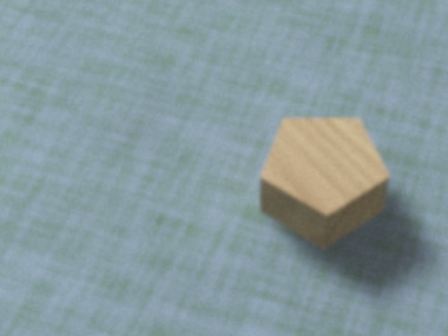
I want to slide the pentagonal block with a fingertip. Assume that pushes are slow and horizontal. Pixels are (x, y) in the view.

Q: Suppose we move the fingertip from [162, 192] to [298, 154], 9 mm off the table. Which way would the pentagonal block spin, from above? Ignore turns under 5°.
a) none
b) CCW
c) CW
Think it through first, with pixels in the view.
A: In the view, it goes mostly right.
The center of mass is at [322, 177].
The push's line passes above the center of mass.
Pushing right, above the center of mass, turns it clockwise.
Answer: c
